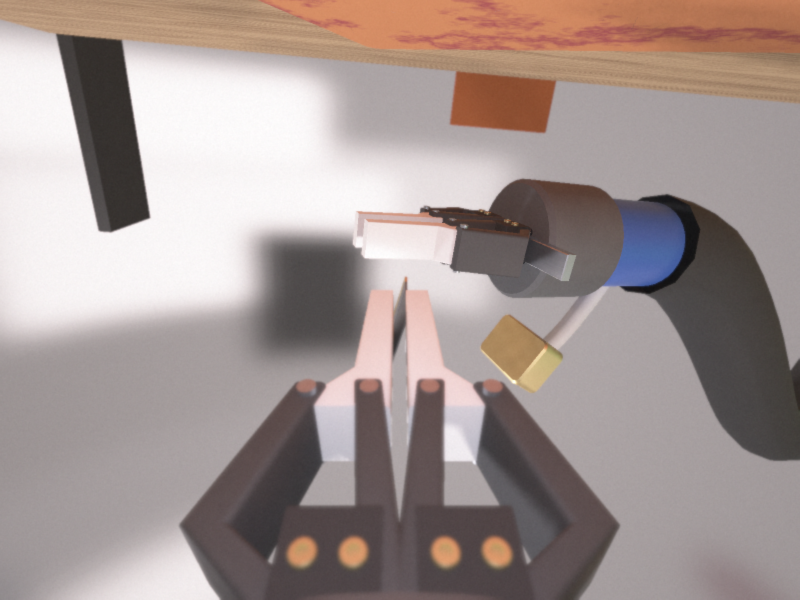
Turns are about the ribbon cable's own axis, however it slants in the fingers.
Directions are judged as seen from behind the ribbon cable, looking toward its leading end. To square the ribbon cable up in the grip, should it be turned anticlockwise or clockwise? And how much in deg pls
Anticlockwise, 15°
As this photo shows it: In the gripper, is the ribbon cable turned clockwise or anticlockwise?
Clockwise
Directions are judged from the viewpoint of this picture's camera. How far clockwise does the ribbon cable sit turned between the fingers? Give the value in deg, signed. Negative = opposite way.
15
